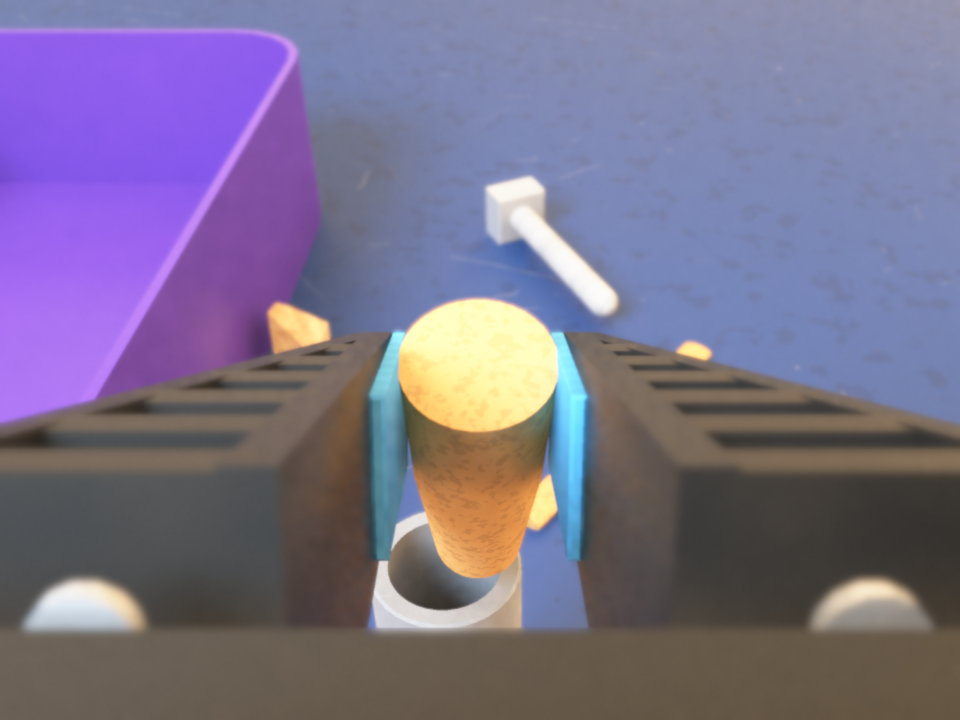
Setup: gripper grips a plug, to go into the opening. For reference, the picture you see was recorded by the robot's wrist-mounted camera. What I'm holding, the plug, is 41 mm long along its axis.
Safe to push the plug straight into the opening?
No. Tilt the plug's tail end 16° away from the camera, pivoting on its tip. Shift the plug 4.8 mm left and 1.2 mm away from the camera. Then push it straight in.
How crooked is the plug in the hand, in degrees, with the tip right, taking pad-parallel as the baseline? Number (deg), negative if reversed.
0
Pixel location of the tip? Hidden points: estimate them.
(478, 537)
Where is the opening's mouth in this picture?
(444, 563)
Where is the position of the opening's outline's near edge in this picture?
(446, 610)
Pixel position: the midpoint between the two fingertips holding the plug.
(478, 399)
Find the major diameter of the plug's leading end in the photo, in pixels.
86 px
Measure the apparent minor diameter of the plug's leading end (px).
78 px
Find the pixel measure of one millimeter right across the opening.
7.1
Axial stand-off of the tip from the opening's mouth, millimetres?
6.2 mm
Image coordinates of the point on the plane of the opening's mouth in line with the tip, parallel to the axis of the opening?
(479, 567)
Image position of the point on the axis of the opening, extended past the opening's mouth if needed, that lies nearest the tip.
(442, 533)
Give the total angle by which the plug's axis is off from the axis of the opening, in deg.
16°
